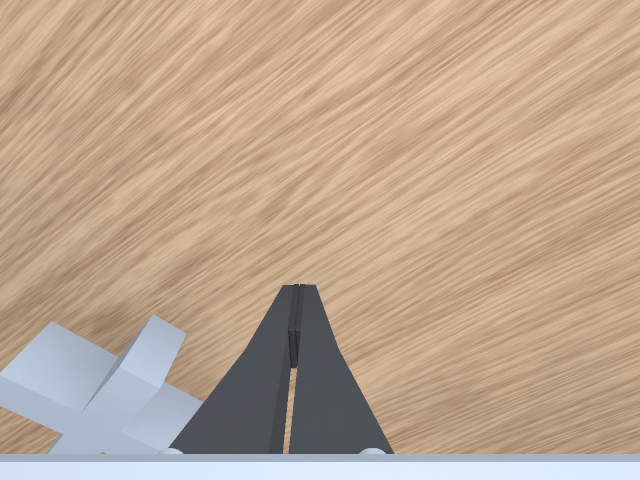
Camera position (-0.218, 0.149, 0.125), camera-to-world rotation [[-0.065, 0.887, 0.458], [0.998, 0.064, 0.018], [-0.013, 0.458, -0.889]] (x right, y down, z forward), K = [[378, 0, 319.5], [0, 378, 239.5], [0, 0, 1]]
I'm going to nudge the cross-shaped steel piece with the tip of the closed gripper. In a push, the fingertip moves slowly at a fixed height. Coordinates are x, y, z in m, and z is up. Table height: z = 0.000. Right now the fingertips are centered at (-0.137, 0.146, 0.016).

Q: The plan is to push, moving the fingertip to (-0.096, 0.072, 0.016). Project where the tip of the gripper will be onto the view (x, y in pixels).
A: (113, 373)

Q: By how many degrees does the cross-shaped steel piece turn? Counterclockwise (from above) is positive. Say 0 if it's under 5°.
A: 15
